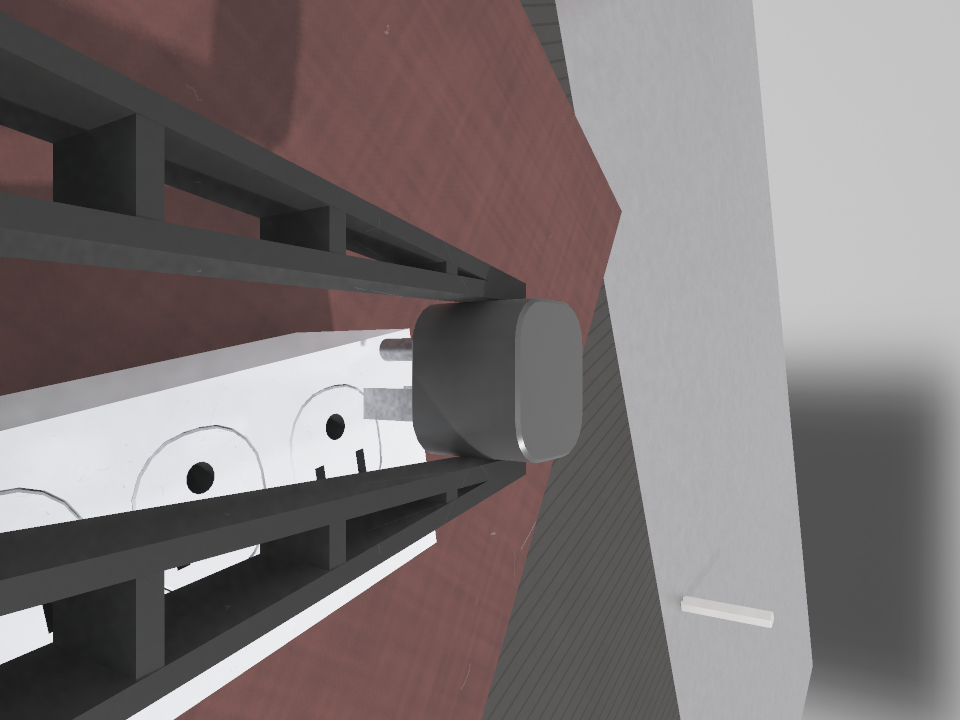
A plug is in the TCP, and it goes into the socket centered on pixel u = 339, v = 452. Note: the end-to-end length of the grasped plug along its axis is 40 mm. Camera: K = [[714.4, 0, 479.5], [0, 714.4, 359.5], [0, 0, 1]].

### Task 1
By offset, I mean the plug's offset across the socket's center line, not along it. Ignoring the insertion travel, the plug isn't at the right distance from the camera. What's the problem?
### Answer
It's too close to the camera.
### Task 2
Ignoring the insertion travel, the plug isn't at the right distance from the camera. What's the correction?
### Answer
Move it farther from the camera.
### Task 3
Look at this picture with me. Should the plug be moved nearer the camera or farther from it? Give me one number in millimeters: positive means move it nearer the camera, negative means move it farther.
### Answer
-2.5 mm
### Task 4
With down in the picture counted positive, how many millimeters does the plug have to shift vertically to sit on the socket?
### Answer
16.7 mm
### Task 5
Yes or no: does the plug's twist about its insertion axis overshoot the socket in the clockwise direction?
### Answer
Yes
